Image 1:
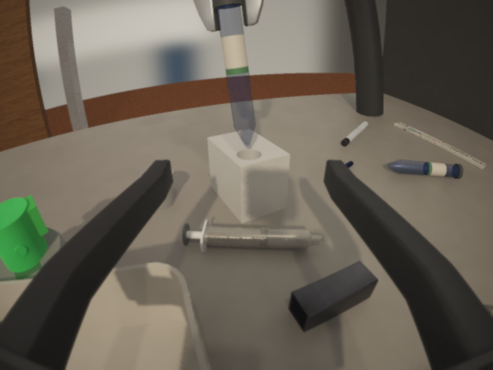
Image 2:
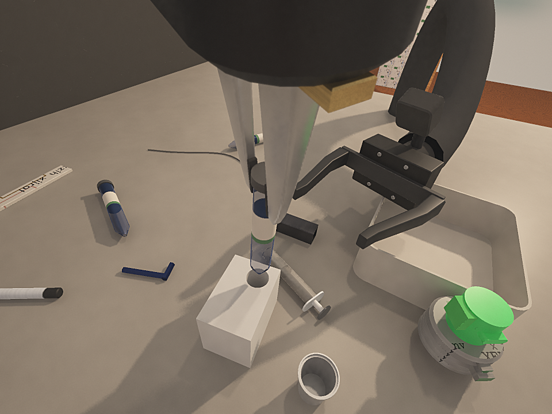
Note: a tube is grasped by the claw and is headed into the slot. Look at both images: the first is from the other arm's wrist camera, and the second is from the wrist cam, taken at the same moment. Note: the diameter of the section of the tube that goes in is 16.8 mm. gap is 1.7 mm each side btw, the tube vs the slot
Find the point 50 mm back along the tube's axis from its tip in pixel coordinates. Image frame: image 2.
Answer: (262, 239)

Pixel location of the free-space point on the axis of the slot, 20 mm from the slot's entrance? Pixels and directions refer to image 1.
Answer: (249, 131)

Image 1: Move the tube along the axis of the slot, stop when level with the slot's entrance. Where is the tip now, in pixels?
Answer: (247, 154)

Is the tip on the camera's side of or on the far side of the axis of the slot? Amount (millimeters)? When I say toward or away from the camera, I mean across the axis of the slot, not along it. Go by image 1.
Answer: camera's side, 0.7 mm

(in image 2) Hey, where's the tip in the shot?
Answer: (259, 272)

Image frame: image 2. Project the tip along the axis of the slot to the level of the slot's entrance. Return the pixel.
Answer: (259, 278)

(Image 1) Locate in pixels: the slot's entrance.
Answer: (249, 154)

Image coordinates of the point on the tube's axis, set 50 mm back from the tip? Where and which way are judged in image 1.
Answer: (238, 81)

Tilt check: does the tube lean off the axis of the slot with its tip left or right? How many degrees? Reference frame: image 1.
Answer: right, 7°

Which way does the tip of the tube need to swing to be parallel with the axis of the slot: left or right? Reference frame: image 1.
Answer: left

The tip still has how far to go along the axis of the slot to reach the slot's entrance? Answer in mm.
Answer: 9.1 mm

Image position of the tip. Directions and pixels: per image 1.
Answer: (247, 144)

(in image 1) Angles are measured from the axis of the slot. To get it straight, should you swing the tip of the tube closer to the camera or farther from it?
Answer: farther

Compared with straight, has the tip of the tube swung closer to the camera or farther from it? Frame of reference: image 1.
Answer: closer

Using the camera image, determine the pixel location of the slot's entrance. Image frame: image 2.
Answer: (257, 277)

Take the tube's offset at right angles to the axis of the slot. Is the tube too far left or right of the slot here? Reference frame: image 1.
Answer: left

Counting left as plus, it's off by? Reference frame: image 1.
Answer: 1.3 mm

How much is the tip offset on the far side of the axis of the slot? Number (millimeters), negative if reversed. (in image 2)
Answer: -0.5
